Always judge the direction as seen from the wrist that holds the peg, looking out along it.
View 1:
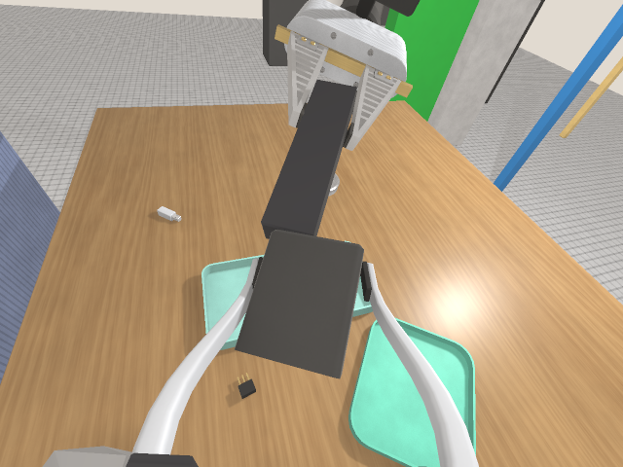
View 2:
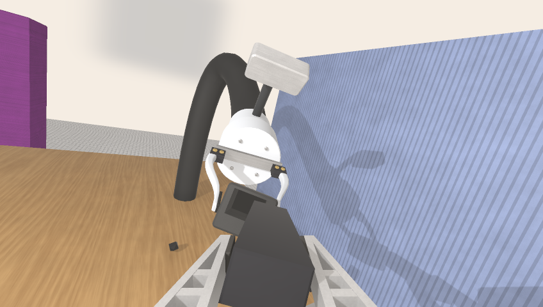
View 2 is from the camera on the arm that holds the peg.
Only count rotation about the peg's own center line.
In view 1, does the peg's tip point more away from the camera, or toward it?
toward
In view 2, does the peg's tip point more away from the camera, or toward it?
away
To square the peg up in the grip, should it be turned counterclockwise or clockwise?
counterclockwise
